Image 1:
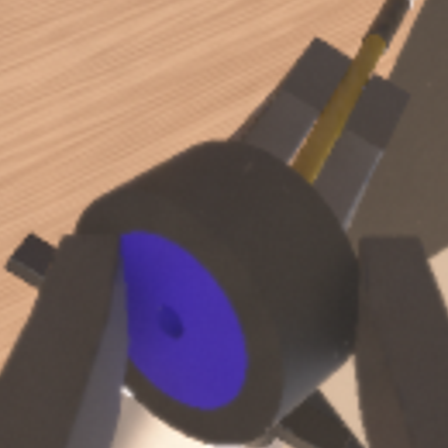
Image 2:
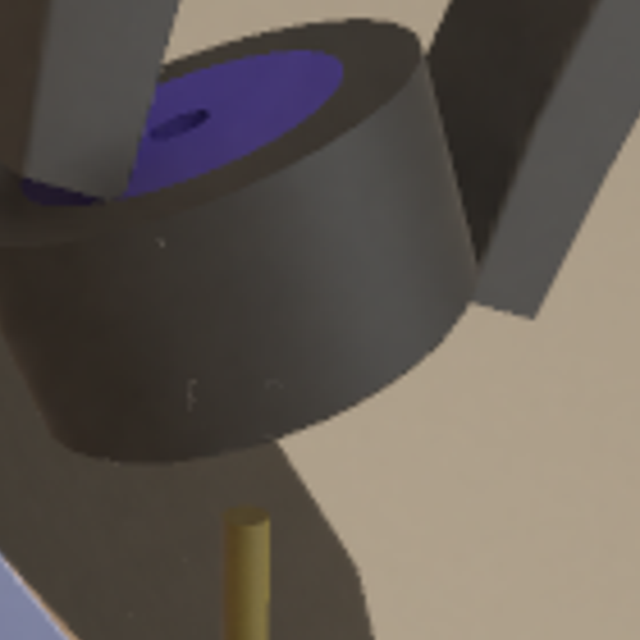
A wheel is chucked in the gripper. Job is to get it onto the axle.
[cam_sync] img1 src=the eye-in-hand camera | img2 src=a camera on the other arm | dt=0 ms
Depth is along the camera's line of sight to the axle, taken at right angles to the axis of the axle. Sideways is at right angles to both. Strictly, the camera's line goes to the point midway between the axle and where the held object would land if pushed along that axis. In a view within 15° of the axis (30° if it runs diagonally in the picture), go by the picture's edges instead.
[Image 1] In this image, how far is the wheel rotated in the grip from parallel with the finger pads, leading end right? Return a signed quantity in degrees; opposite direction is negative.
39
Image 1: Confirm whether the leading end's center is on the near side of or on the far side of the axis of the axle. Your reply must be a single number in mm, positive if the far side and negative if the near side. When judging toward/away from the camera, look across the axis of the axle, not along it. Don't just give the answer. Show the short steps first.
Image 1: leading end at (257, 261), axle at (293, 189)
Image 2: leading end at (256, 338), axle at (245, 515)
Let g be the gap along the axis, d the offset away from image 1's camera, and s the offset to the right in image 1
s ≈ 0.7 mm
In image 1 it looks 13.7 mm out along the axis: 0.59 g + 0.81 d = 13.7
In image 2 it looks 17.3 mm out along the axis: 0.91 g - 0.41 d + 0.02 s = 17.3
Solving: g = 20.0 mm, d = 2.3 mm
So: 2.3
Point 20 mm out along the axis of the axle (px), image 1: (258, 250)
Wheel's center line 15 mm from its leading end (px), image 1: (198, 302)
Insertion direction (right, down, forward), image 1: [0.33, -0.53, 0.78]
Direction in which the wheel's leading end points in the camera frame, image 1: [0.64, -0.40, 0.66]
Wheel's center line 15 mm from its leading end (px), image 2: (204, 195)
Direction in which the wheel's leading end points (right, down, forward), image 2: [0.31, 0.74, 0.59]
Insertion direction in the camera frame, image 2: [-0.02, 0.86, 0.51]
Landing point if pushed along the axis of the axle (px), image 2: (254, 524)
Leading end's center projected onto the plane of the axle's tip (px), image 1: (291, 200)
